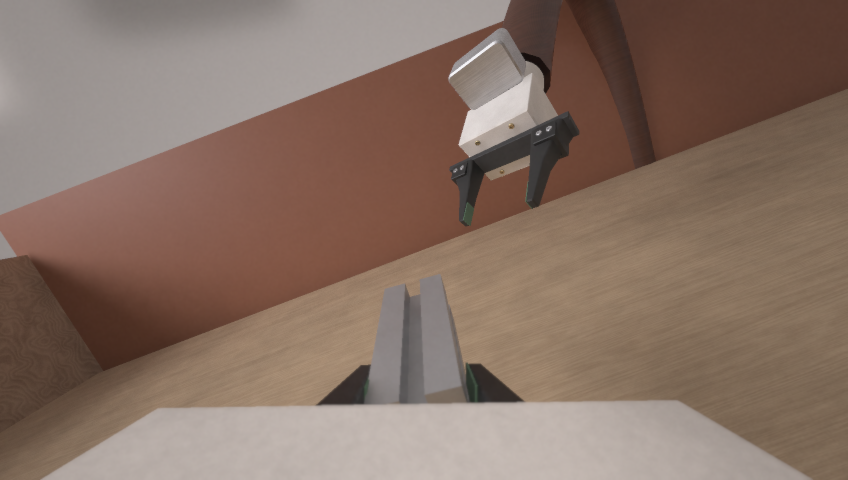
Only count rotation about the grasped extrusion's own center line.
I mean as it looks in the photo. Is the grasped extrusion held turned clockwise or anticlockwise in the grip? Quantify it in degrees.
16 deg anticlockwise
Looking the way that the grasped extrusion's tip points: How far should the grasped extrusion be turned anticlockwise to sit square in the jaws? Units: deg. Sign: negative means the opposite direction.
-16
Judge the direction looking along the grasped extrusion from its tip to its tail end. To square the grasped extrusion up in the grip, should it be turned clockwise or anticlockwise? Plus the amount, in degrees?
16 deg anticlockwise
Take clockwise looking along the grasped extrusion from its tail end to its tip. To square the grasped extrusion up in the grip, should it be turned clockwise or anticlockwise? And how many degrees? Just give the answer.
16 deg clockwise
